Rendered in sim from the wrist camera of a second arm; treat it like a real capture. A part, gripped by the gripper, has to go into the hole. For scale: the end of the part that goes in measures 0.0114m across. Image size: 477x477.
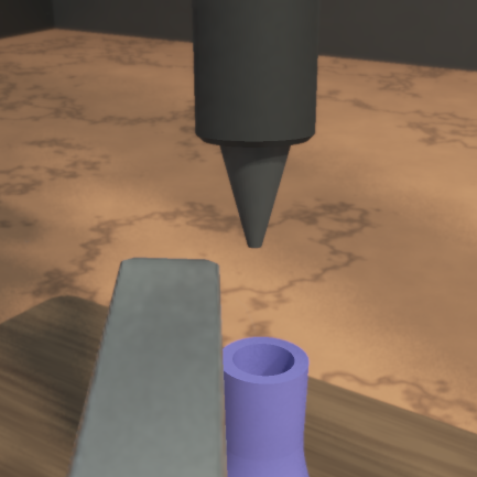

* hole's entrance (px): [263, 359]
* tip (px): [254, 246]
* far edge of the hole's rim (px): [263, 343]
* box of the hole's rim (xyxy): [232, 343, 294, 375]
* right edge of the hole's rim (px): [294, 360]
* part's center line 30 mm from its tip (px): [255, 46]
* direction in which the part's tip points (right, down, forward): [0.01, 0.92, 0.39]
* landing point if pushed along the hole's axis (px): [249, 392]
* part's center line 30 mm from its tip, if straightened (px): [261, 48]
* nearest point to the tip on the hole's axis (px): [269, 220]
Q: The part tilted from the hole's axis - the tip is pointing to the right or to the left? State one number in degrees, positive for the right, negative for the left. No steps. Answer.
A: 1.7
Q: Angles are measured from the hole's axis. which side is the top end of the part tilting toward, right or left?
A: left
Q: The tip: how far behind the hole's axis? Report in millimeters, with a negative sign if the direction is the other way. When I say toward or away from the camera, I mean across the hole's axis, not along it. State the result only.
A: -11.8
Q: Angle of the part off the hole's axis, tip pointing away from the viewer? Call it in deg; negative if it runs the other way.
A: -7.0
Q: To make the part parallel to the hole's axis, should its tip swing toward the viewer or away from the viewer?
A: away
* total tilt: 7.2°
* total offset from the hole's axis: 12.0 mm
